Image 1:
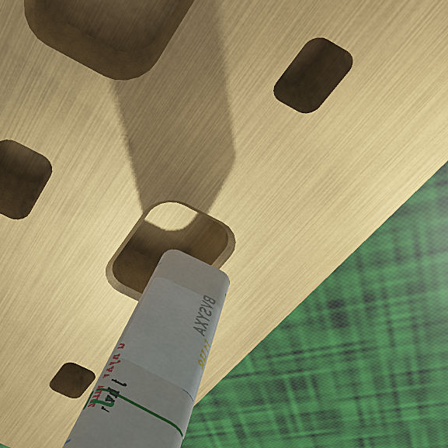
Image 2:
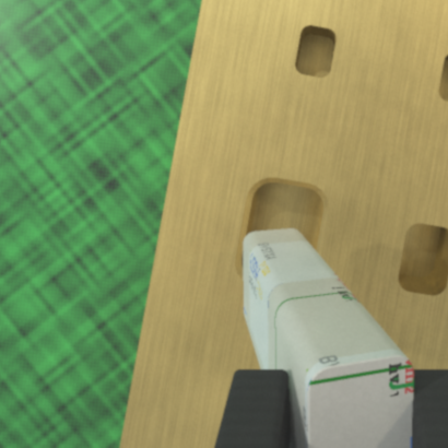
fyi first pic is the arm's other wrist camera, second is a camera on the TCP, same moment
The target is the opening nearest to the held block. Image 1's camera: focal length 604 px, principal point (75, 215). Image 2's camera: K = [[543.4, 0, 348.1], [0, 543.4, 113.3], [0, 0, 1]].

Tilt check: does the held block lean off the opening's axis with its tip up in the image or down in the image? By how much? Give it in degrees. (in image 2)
Up, 3°
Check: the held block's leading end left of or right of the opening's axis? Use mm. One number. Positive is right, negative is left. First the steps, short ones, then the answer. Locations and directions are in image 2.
Tip at (273, 274), opening at (282, 235)
Gap along the axis ≈ 26.1 mm
Pushed straight in, it lands at (278, 253)
Its miss has a component of 3.4 px left
Scale that way ≈ 2.74 px/mm
Offset = 3.4 / 2.74 = 1.2 mm
Answer: -1.2
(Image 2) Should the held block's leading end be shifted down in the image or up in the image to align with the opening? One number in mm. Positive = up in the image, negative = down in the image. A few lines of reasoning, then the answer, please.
Tip at (273, 274), opening at (282, 235)
Gap along the axis ≈ 26.1 mm
Pushed straight in, it lands at (278, 253)
Its miss has a component of 18.3 px down in the image
Scale that way ≈ 2.73 px/mm
Offset = 18.3 / 2.73 = 6.7 mm
Answer: 6.7
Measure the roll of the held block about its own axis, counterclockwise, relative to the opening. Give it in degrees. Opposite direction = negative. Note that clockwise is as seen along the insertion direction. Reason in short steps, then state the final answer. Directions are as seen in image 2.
Across its tip, its midline runs from (243, 277) to (302, 271)
Matched to the opening, that would run from (243, 272) to (301, 276)
So it's rolled about 11° counterclockwise
Answer: 11
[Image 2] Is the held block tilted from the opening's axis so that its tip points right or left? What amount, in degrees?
Left, 15°
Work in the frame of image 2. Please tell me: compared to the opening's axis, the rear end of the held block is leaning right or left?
Right
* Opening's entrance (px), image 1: (168, 259)
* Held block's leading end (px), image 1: (179, 301)
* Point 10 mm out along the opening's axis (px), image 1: (167, 279)
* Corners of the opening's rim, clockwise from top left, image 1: (162, 197), (238, 237), (173, 313), (103, 279)
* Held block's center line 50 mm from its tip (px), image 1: (125, 431)
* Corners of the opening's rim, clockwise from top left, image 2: (255, 179), (327, 191), (309, 290), (237, 279)
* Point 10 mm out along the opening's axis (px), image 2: (280, 241)
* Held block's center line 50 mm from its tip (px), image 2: (311, 346)
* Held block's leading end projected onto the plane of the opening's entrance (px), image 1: (180, 244)
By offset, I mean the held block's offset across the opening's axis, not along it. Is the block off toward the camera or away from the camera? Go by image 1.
toward the camera
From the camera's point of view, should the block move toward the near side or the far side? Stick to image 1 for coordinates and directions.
Toward the far side.
